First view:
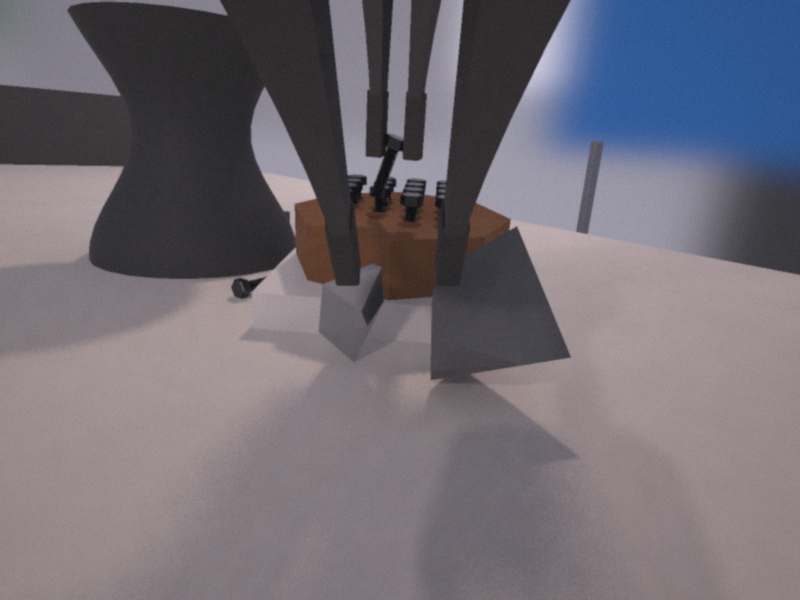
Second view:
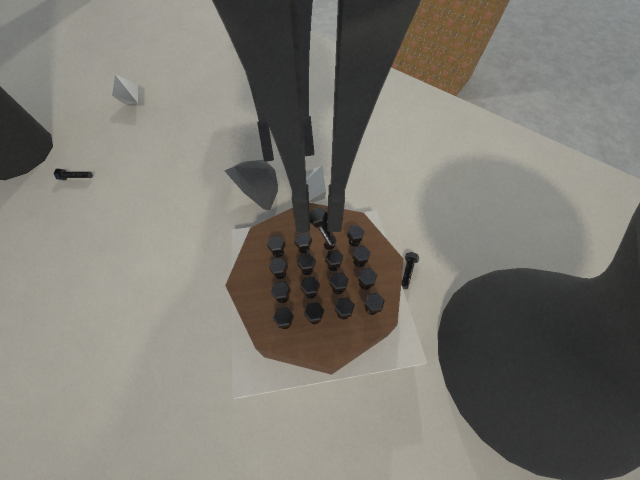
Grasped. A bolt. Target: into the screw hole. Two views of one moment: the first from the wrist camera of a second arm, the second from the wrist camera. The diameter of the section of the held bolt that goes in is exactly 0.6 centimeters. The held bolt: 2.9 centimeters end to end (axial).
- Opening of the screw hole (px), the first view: [376, 217]
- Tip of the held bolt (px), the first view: [376, 196]
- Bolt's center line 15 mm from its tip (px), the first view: [386, 166]
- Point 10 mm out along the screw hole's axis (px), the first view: [376, 196]
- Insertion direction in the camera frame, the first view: [-0.05, 0.92, 0.38]
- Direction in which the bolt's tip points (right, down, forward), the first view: [-0.35, 0.83, 0.44]
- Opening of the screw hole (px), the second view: [329, 245]
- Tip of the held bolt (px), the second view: [331, 241]
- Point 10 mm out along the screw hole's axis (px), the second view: [329, 236]
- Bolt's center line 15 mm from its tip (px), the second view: [324, 228]
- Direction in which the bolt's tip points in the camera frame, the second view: [0.31, 0.51, 0.80]
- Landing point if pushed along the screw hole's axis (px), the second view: [331, 249]
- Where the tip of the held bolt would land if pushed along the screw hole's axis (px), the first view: [375, 215]
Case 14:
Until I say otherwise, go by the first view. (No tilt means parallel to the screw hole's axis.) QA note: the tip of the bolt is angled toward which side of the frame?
Left
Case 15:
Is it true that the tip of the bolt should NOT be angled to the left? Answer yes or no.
yes
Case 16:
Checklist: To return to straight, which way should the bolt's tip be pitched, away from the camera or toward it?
The tip should be pitched 6° toward the camera.
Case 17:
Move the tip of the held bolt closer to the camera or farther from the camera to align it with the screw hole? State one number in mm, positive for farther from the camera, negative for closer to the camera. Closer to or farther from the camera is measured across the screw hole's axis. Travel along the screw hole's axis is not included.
-3
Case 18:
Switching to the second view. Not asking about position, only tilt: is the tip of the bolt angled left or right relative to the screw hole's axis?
Right
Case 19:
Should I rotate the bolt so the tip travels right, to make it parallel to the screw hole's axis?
No
